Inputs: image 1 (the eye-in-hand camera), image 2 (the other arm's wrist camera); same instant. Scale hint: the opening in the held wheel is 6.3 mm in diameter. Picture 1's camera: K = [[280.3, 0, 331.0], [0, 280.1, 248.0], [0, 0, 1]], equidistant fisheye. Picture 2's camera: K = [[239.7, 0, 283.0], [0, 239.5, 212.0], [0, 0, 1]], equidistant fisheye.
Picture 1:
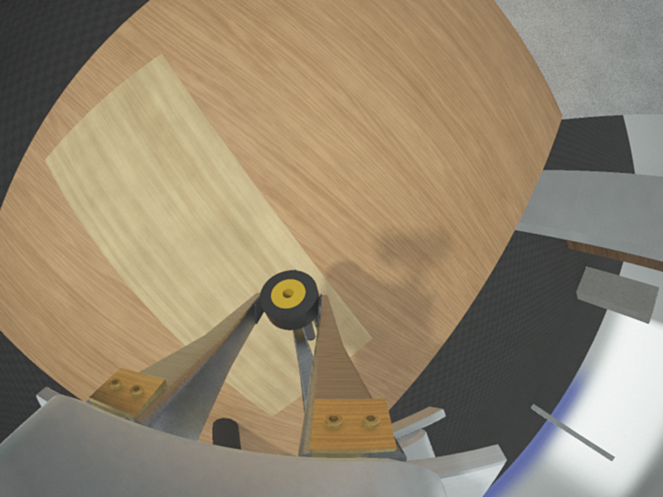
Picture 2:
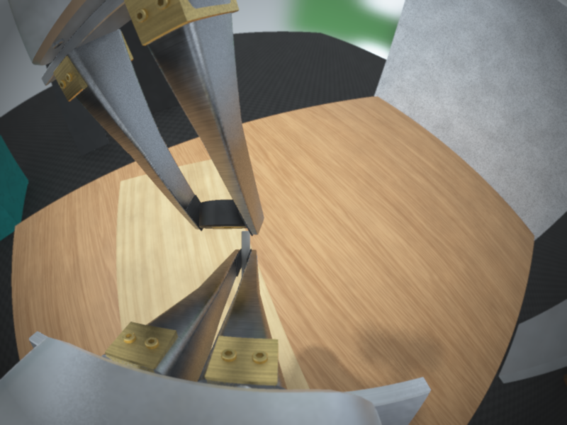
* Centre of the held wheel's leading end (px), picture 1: (293, 305)
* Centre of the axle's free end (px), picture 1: (293, 271)
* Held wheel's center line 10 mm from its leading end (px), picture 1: (289, 296)
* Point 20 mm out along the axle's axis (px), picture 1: (288, 252)
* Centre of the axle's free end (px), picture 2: (245, 231)
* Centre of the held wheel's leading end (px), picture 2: (228, 227)
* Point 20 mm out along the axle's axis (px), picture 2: (246, 201)
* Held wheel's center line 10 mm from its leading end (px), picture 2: (228, 210)
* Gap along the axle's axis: 0.2 cm
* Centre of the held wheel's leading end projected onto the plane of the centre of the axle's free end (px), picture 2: (228, 231)
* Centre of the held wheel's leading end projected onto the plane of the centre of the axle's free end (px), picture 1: (293, 307)

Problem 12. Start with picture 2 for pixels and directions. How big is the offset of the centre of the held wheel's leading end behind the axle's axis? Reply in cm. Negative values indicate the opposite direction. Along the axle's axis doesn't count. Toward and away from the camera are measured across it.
-2.5

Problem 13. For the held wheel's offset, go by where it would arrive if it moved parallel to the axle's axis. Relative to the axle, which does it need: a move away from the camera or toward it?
away

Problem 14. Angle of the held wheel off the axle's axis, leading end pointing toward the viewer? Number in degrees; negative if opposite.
4

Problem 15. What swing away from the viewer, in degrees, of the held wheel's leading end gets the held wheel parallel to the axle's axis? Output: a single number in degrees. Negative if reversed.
4

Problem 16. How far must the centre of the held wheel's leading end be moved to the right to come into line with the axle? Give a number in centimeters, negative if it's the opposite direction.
1.1
